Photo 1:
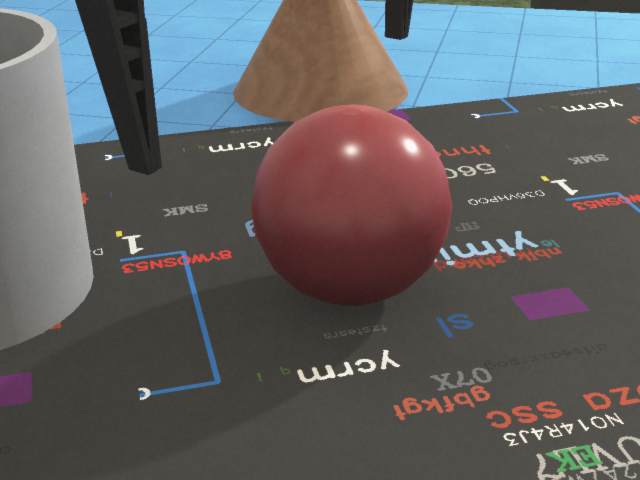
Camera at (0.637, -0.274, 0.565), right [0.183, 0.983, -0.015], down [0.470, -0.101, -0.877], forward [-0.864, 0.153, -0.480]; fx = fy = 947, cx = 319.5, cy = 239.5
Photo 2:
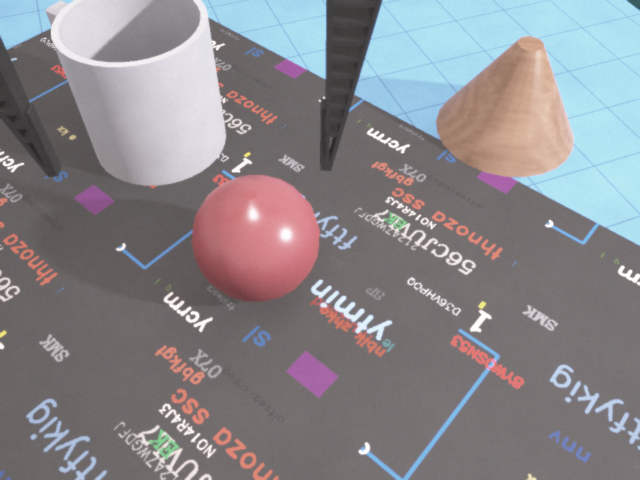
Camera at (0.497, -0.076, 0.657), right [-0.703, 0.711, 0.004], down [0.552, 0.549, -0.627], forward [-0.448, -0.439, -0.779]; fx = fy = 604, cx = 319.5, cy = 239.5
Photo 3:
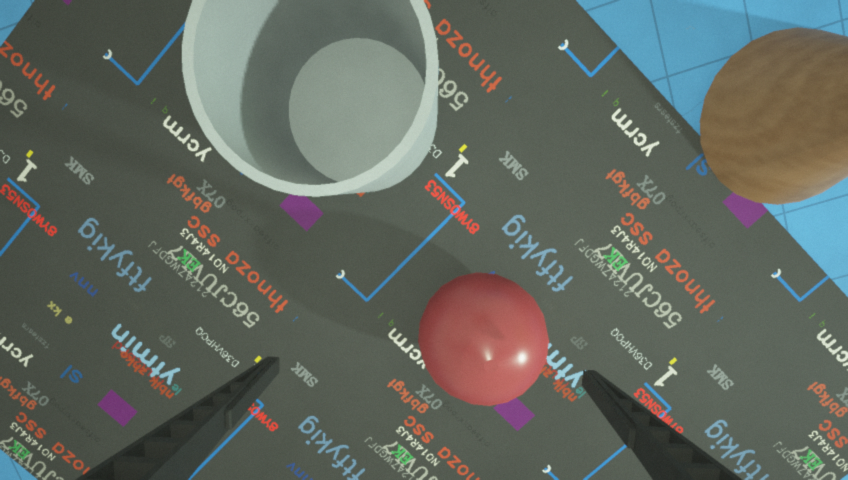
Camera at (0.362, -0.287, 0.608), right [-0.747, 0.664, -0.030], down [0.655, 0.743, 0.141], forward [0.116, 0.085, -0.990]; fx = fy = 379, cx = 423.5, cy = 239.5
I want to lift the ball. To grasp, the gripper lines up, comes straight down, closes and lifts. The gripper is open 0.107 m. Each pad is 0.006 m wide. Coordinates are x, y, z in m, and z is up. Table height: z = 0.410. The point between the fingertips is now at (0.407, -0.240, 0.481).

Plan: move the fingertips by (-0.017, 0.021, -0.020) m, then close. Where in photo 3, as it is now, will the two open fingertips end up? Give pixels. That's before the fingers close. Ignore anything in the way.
(365, 352) and (630, 363)

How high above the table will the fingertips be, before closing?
0.052 m

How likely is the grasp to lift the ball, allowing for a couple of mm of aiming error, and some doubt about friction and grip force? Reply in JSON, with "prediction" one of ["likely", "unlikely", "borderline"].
{"prediction": "unlikely"}

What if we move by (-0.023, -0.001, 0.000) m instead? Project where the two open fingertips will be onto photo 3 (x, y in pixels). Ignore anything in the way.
(323, 323) and (632, 335)

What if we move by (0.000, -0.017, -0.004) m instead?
(251, 326) and (547, 338)

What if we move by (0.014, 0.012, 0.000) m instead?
(274, 411) and (570, 425)

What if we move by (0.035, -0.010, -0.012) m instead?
(212, 387) and (482, 399)
